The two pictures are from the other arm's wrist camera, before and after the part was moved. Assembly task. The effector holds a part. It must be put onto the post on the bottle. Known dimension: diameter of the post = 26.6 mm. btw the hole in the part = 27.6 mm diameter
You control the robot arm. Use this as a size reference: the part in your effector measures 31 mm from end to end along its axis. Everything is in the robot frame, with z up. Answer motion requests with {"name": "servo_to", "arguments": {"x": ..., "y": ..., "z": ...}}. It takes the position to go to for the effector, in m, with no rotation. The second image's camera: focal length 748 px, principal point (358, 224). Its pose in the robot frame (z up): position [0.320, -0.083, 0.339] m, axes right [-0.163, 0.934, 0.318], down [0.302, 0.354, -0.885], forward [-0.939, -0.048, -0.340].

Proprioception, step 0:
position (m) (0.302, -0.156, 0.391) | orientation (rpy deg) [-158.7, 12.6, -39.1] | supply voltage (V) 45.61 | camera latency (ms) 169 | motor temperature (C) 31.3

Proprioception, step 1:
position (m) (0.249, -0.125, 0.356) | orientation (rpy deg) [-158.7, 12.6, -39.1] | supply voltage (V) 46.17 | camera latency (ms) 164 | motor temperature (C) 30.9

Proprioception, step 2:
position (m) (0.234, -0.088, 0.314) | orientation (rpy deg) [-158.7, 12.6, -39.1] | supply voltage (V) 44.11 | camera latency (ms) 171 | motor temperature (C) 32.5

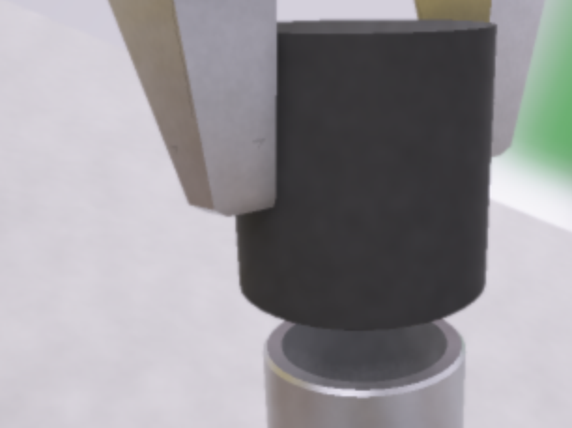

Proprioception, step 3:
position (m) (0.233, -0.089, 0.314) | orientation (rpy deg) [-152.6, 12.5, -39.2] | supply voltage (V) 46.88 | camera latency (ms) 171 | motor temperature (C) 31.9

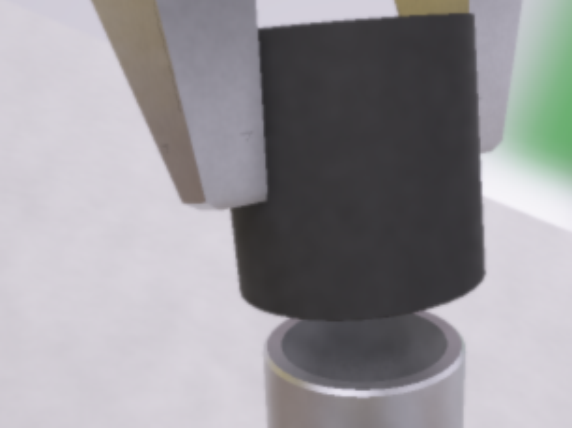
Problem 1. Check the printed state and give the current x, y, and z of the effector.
(0.233, -0.089, 0.314)
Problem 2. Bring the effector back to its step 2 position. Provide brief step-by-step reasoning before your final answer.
Now at (0.233, -0.089, 0.314)
Move by (0.001, 0.001, 0.000)
x: 0.233 + 0.001 = 0.234
y: -0.089 + 0.001 = -0.088
z: 0.314 + 0.000 = 0.314
Answer: {"name": "servo_to", "arguments": {"x": 0.234, "y": -0.088, "z": 0.314}}
